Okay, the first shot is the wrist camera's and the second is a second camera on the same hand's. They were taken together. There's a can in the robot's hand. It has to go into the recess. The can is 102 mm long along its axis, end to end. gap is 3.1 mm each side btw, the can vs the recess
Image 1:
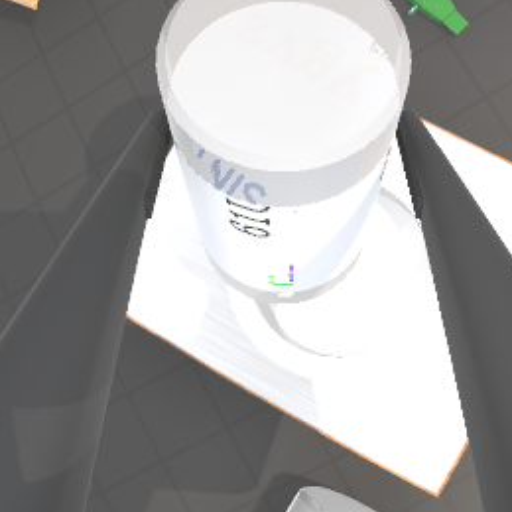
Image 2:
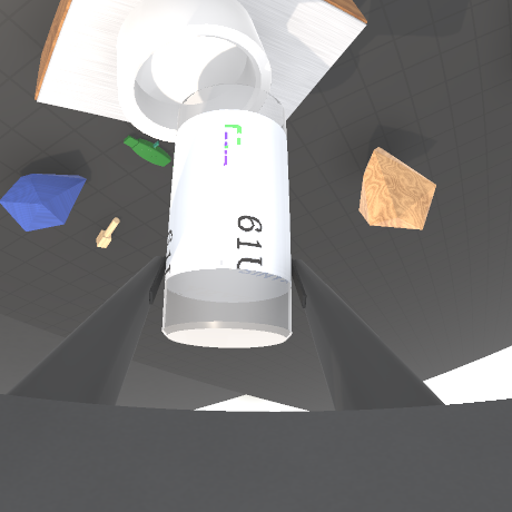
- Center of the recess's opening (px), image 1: [337, 265]
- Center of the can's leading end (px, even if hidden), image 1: [283, 226]
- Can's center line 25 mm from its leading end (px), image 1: [283, 195]
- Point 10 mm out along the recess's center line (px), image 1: [332, 262]
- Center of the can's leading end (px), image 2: [231, 114]
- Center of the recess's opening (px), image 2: [196, 90]
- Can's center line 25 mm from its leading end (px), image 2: [230, 161]
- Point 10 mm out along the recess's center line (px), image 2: [199, 104]
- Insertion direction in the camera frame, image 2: [-0.18, -0.84, 0.51]
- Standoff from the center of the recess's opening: 6.4 mm
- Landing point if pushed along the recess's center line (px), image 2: [229, 105]
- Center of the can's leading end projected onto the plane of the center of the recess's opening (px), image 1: [287, 228]
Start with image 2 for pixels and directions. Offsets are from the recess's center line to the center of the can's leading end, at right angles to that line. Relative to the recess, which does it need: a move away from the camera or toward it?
toward
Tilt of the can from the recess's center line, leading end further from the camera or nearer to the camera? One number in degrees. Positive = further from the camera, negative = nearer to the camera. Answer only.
-9
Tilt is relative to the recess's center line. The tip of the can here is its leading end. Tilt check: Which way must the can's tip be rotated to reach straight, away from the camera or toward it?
The tip must be rotated 9° away from the camera.
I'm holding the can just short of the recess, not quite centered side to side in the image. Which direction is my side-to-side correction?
Leftward.
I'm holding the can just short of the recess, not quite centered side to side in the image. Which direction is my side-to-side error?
Rightward.
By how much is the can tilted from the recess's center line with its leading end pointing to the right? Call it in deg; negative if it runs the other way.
+13
